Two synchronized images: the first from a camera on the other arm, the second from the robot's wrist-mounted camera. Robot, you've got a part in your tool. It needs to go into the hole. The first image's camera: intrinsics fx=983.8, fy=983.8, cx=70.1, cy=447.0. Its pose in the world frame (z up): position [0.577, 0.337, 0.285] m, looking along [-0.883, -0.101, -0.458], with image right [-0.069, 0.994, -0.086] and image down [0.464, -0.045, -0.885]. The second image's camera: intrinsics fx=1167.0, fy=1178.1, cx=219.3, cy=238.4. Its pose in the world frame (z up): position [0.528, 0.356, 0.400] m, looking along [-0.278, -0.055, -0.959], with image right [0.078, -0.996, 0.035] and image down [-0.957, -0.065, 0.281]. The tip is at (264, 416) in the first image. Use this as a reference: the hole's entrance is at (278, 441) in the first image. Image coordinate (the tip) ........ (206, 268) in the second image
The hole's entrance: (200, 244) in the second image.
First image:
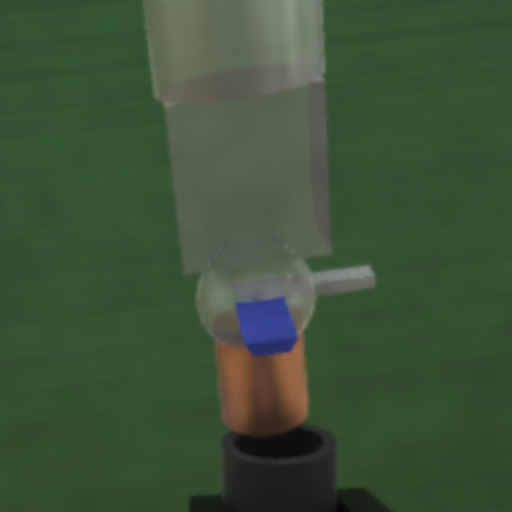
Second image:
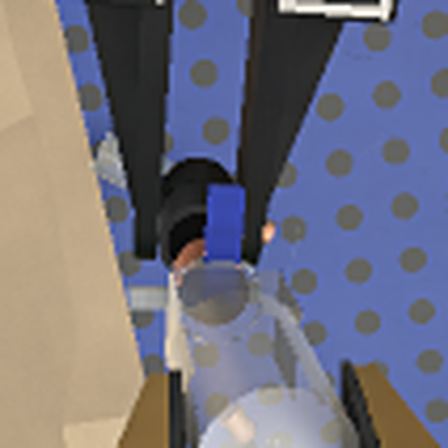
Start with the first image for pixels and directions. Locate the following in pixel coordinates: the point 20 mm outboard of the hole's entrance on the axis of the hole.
(276, 262)

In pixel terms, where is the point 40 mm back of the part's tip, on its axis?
(234, 41)

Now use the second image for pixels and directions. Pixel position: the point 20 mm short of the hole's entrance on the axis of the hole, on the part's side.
(203, 301)

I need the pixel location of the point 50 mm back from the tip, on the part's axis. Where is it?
(254, 400)

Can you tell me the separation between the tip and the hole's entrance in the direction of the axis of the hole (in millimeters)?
1.9 mm

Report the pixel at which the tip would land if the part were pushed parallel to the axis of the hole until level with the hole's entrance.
(206, 263)

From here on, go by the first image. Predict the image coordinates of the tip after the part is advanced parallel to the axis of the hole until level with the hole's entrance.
(265, 432)

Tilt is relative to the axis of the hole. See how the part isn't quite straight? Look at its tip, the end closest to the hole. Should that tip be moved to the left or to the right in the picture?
Left

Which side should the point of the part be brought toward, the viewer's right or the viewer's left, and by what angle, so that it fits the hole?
The viewer's left, 3°

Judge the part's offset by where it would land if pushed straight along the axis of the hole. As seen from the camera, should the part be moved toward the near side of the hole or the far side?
near

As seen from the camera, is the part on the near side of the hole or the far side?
far

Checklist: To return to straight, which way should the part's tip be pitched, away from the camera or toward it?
The tip should be pitched 8° toward the camera.

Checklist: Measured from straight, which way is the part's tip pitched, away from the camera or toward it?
The tip is pitched 8° away from the camera.

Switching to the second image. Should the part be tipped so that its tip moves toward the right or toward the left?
Its tip should move toward the right.

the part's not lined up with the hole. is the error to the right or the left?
to the right

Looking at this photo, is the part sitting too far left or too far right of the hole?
It's sitting too far right.
